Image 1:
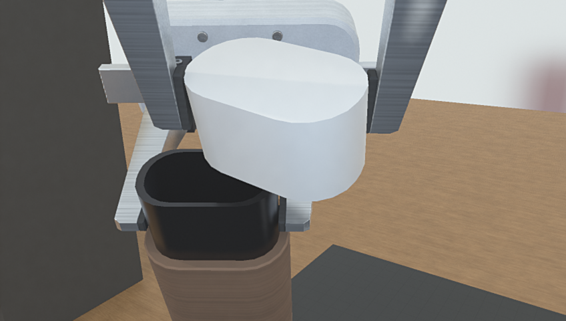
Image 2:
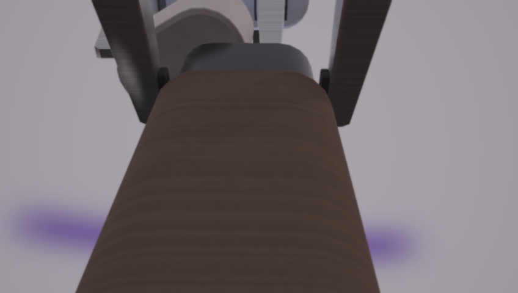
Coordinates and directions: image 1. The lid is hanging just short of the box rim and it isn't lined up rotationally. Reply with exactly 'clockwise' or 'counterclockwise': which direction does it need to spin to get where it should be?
counterclockwise
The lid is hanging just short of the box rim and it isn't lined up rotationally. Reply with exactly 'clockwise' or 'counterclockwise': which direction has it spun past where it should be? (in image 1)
clockwise
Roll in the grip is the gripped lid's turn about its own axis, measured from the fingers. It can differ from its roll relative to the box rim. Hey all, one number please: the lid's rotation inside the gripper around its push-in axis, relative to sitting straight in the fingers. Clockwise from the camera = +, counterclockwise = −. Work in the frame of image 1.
30°
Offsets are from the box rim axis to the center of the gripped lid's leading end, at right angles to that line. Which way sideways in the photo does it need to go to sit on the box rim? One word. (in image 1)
left
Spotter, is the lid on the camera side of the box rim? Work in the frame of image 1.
Yes
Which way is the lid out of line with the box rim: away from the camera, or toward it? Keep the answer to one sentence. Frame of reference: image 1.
It is out of line toward the camera.
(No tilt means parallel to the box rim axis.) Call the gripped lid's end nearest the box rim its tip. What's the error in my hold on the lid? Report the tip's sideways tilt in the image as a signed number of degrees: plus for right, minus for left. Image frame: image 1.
3°
